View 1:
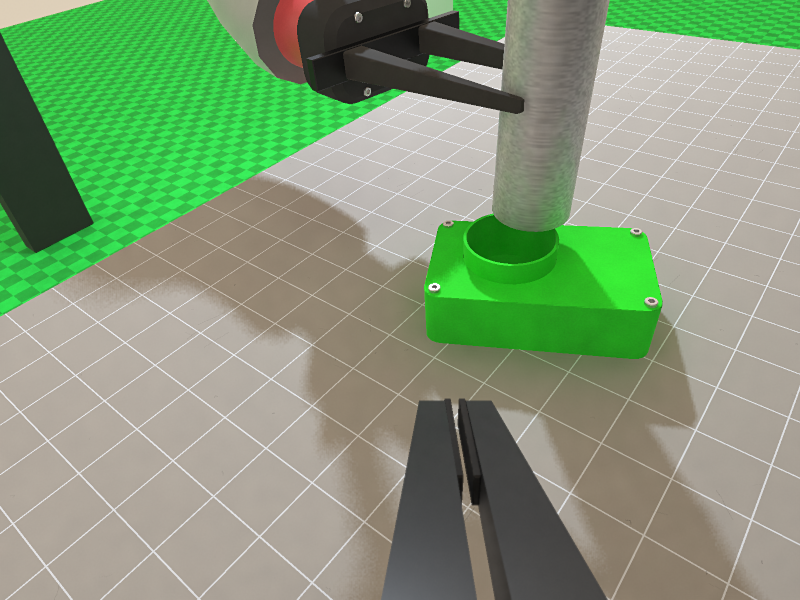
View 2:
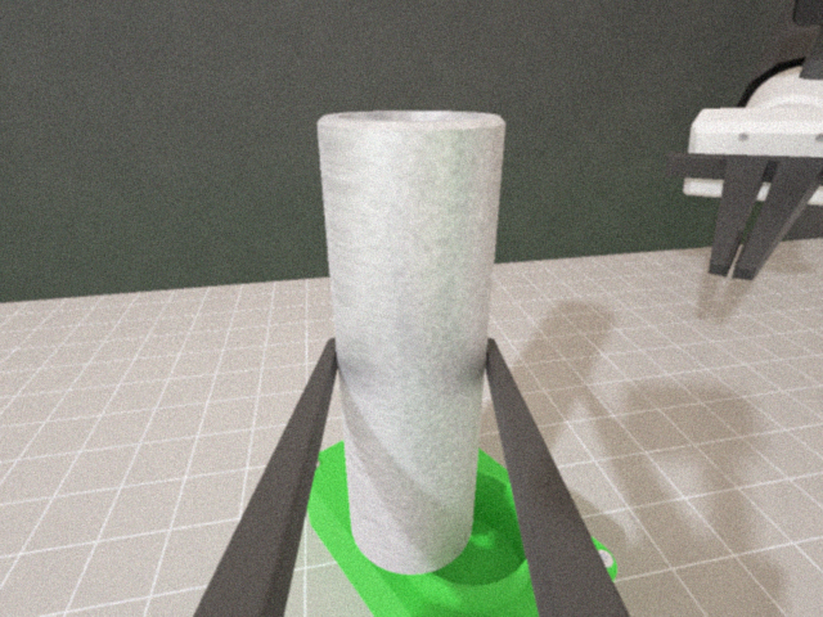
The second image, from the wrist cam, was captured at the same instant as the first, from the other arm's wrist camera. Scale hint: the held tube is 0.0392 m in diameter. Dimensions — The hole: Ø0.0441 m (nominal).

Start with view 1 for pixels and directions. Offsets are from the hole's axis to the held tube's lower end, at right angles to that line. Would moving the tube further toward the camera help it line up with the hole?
Yes
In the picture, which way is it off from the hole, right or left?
right
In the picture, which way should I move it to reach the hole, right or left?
left
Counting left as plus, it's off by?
-8.7 mm
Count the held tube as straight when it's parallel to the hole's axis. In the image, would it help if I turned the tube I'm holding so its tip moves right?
Yes
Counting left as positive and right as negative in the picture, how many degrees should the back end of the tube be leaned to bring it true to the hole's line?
2°
